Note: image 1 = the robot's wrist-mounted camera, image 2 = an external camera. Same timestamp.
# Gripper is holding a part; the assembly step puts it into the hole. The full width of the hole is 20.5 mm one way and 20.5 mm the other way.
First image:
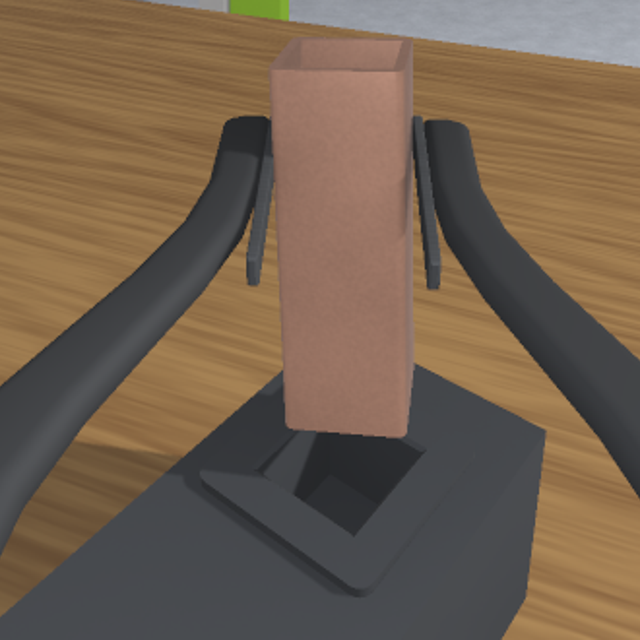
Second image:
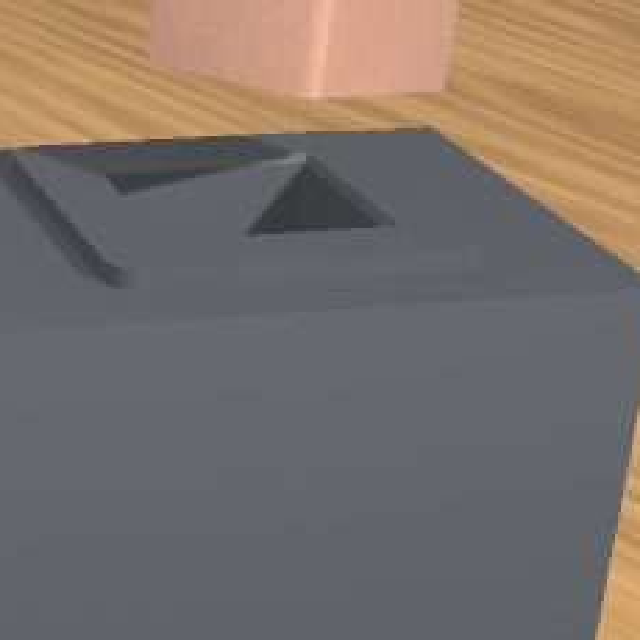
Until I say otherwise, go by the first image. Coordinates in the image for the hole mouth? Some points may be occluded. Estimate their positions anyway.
(340, 458)
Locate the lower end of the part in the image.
(352, 394)
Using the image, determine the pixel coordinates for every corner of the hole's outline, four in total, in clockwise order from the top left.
(256, 467), (329, 396), (421, 449), (352, 531)
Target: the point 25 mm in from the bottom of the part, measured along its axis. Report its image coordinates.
(349, 263)
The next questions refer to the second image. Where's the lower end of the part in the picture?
(294, 75)
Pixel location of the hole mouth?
(241, 194)
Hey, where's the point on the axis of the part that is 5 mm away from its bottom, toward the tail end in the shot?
(302, 18)
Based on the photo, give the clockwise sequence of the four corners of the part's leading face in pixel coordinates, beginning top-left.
(139, 60), (279, 53), (450, 89), (311, 99)
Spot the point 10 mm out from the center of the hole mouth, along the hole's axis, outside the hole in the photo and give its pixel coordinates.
(251, 87)
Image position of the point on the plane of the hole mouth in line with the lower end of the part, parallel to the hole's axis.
(282, 190)
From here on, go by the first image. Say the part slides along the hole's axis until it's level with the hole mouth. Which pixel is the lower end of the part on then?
(352, 441)
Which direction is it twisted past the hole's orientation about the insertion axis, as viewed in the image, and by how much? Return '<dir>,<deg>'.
counterclockwise,29
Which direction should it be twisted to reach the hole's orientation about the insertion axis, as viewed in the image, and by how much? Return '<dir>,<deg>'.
clockwise,29
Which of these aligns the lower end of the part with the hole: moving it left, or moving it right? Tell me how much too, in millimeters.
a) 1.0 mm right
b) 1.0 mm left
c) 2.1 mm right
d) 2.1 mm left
d
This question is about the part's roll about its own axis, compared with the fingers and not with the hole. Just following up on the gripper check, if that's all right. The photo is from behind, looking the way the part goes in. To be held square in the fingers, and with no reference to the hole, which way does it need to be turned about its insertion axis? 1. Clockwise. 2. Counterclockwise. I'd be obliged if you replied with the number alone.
2
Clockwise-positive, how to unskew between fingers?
-8°
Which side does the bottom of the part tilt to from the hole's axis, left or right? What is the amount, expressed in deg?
2° right
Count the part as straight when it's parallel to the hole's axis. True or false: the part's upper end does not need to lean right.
false
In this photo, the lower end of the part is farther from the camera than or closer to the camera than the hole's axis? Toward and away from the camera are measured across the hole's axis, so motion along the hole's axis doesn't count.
farther
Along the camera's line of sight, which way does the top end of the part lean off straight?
Away from the camera
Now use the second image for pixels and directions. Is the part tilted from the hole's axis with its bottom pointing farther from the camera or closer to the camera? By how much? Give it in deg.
8° closer
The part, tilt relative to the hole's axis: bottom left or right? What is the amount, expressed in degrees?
3° left
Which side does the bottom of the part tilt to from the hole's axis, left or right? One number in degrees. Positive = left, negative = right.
3
